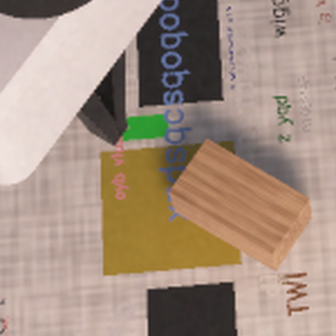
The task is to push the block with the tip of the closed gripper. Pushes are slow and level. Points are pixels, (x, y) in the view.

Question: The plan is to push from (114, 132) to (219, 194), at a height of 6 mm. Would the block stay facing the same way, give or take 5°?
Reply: Yes
